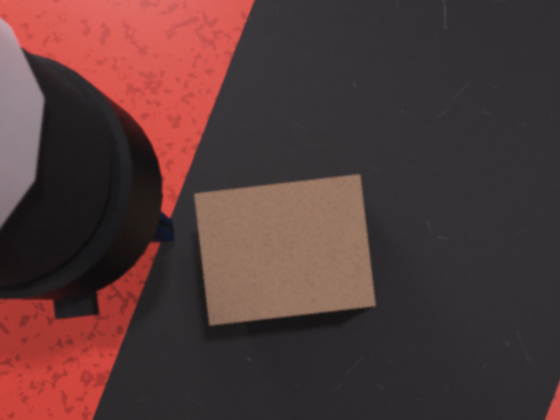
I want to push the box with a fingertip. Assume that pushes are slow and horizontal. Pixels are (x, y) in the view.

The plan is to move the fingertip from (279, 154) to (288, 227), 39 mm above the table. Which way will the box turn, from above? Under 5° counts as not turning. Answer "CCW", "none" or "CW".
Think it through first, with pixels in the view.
In the view, it goes mostly down.
The center of mass is at (294, 256).
The push's line passes through the center of mass.
Pushing down, through the center of mass, slides it with almost no turn.
Answer: none
